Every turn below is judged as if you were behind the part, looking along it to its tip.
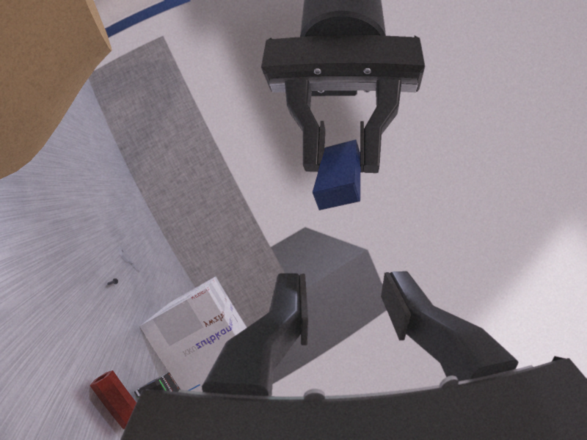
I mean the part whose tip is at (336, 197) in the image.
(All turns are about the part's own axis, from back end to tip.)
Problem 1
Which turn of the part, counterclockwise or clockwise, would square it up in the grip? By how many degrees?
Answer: Counterclockwise, 16°
